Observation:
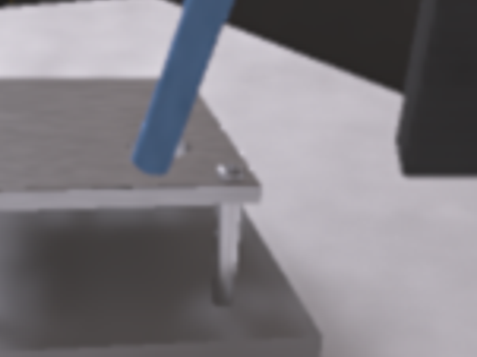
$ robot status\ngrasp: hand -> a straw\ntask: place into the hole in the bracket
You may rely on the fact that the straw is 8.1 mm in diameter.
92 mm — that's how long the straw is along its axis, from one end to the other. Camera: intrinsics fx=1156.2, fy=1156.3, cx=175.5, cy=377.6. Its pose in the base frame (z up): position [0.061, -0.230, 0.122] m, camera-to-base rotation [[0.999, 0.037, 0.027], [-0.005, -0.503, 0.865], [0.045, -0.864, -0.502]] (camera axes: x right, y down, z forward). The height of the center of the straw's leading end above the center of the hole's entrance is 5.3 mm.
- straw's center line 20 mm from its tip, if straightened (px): [154, 64]
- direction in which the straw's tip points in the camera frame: [-0.30, 0.68, 0.67]
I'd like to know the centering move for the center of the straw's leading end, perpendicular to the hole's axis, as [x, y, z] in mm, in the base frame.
[1.7, 25.9, 0.0]
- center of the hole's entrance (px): [158, 146]
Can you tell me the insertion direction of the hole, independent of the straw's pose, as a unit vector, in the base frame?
[0.00, 0.00, -1.00]
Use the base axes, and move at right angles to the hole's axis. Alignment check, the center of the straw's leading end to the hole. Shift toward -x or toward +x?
+x
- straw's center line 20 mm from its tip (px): [180, 79]
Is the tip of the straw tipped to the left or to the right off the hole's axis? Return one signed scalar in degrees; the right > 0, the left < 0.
-15
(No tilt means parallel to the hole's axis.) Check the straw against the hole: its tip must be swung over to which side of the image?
Right
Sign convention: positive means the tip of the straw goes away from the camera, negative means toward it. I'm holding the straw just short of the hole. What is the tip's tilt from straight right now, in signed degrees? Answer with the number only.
14
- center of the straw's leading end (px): [150, 163]
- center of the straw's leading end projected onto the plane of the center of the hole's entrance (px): [149, 188]
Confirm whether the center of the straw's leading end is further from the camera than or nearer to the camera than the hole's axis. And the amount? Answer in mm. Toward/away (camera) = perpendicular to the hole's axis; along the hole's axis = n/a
26 mm nearer
